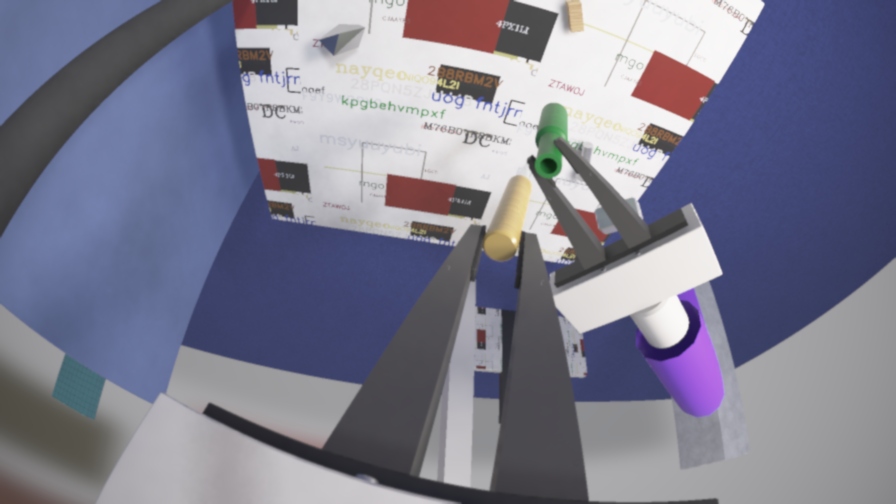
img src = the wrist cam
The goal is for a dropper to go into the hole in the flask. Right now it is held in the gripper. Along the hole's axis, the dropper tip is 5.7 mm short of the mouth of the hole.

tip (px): x=526, y=164
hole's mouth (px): x=548, y=165
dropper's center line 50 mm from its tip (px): x=518, y=189
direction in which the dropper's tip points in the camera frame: [0.27, -0.51, 0.82]
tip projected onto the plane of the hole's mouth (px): x=527, y=161

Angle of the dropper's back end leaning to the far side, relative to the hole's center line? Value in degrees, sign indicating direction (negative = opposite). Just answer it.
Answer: -7.6

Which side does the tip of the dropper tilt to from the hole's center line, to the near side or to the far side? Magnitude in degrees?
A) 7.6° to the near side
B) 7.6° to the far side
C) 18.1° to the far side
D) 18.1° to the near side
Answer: B

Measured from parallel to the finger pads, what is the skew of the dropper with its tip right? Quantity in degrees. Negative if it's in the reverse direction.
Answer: 4.2
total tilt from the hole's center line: 7.6°
